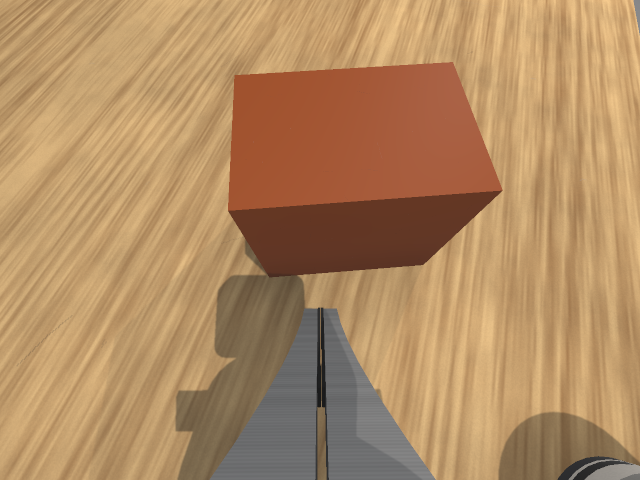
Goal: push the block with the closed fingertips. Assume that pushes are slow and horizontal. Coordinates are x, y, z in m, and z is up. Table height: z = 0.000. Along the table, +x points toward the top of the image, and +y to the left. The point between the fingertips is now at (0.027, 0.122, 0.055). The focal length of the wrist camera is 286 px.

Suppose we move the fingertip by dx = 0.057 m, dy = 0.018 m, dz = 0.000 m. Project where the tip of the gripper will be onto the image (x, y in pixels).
(279, 184)

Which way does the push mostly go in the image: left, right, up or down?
up

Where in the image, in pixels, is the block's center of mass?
(346, 187)

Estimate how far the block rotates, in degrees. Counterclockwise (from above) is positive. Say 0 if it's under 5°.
-25

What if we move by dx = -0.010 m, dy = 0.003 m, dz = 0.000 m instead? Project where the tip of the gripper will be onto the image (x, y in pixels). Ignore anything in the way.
(312, 344)

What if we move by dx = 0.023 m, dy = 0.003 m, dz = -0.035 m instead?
(314, 279)

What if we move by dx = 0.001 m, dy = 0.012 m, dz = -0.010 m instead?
(289, 316)
